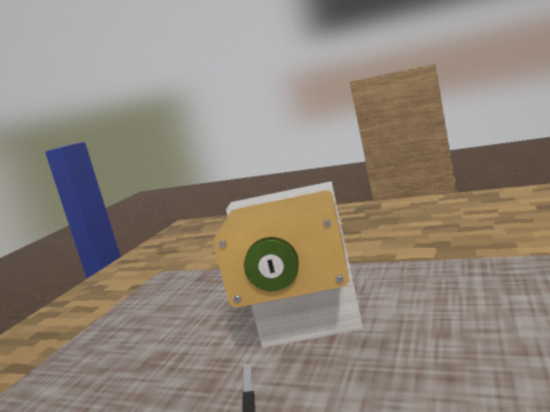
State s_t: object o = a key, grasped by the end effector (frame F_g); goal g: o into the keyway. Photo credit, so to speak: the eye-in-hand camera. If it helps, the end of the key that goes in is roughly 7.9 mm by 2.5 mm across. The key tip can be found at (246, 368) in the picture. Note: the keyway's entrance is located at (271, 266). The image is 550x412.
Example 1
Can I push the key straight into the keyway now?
No. Tilt the key's back end 9° left and 4° away from the camera, pivoting on its tip. Roll it 14° counterclockwise, as seen from its back end. Move the key 1 mm towards the camera. Then slide it straight in.
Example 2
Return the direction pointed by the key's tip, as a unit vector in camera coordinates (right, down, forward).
[-0.16, -0.14, 0.98]
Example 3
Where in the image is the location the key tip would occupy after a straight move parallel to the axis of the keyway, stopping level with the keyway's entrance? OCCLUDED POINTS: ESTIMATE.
(270, 267)
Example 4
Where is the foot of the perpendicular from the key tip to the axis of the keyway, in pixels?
(248, 367)
